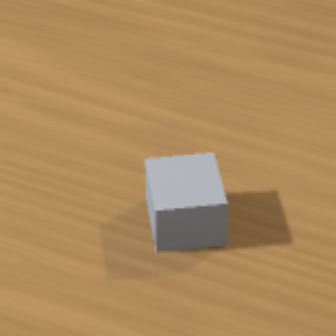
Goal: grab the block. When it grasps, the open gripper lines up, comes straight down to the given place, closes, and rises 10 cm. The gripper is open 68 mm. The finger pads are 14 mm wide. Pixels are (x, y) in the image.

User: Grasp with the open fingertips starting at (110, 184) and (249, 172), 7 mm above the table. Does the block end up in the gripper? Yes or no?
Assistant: Yes
